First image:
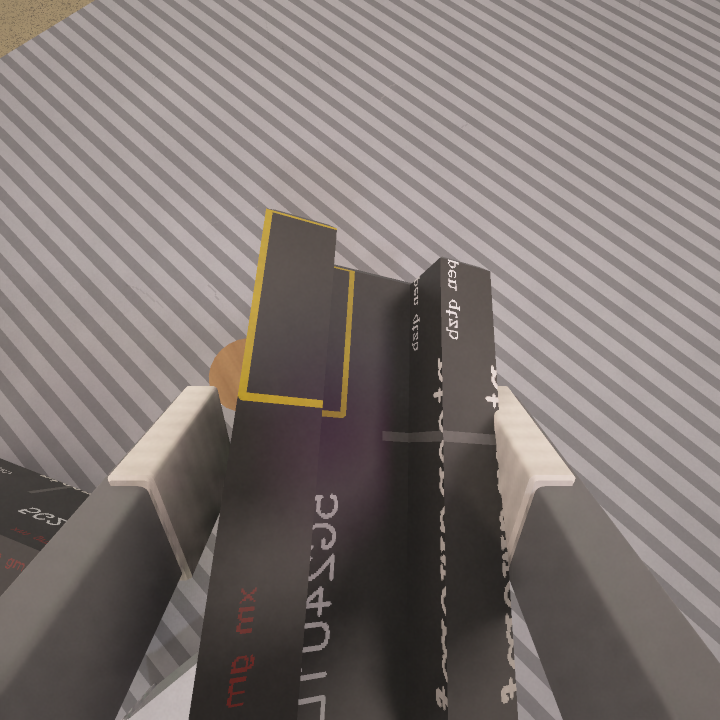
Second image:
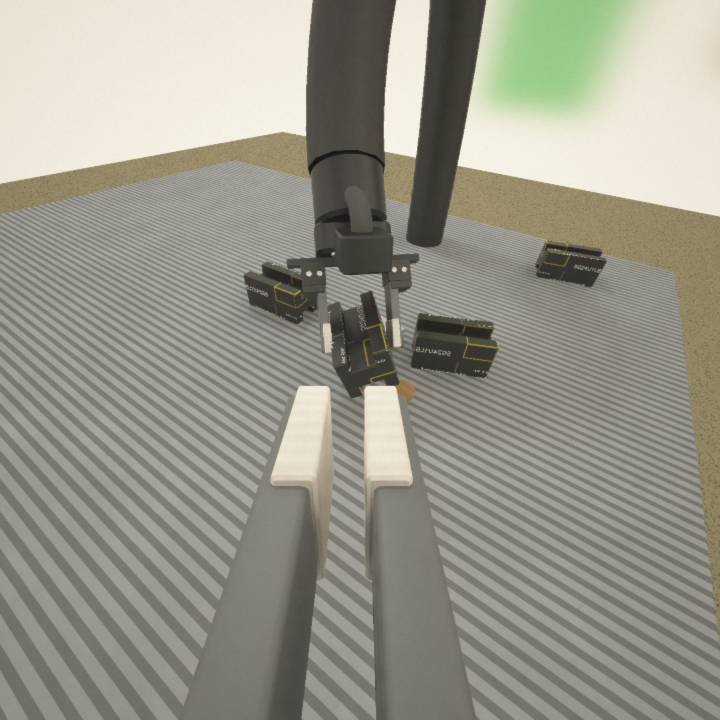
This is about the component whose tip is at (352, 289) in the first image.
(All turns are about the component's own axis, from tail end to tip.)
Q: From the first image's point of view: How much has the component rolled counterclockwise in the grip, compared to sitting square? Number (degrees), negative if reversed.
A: -20.4
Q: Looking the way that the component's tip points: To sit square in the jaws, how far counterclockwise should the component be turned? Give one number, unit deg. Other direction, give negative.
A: 20.4
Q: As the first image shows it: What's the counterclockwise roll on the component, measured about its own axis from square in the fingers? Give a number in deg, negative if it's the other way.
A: -20.4
